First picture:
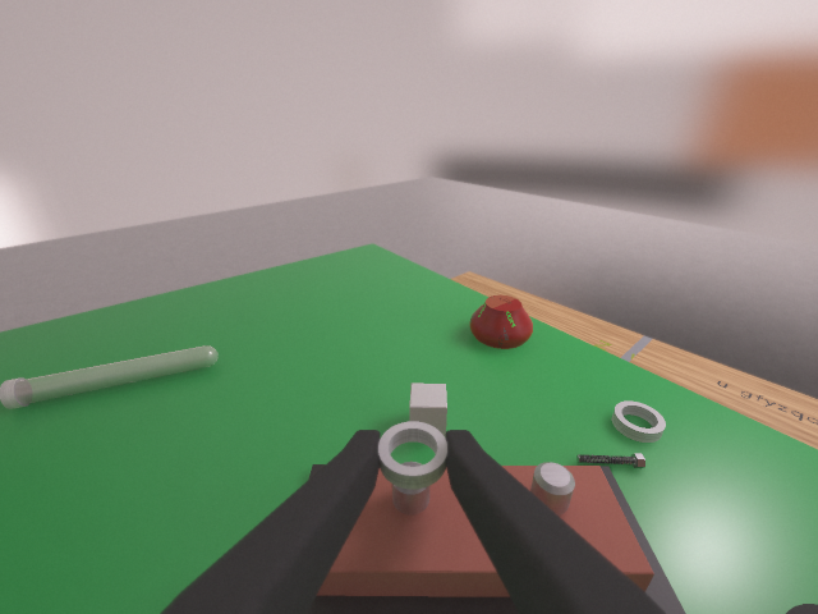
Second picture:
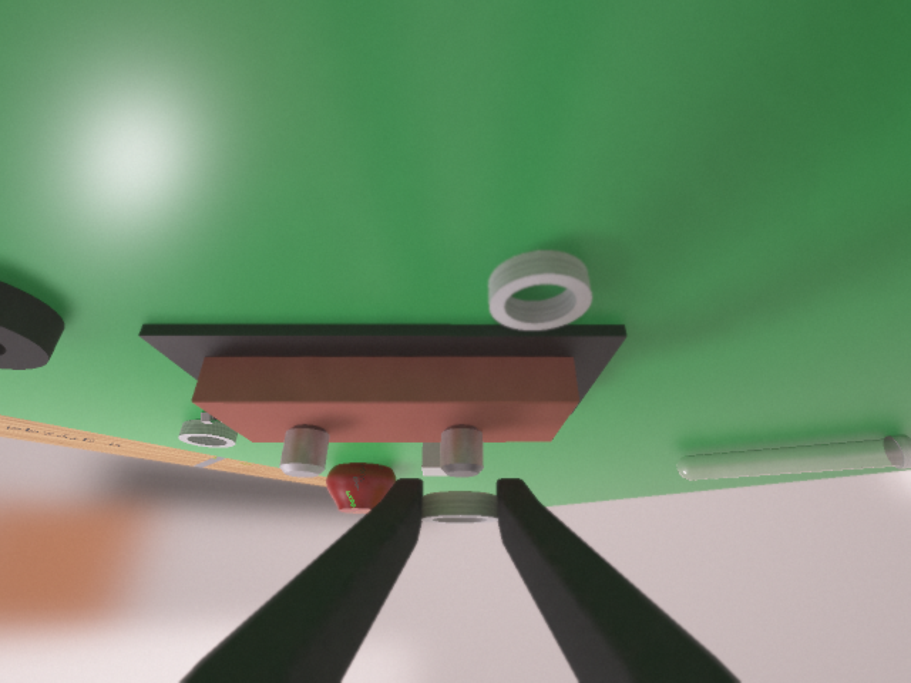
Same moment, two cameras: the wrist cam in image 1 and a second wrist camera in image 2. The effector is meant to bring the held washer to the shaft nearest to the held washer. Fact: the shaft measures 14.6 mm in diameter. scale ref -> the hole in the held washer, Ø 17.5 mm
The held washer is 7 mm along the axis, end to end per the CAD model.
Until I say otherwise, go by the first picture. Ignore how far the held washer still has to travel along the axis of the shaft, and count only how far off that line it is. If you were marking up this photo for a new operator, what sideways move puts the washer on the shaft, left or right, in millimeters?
Left, 0.8 mm

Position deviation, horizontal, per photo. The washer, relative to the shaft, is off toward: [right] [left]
Right
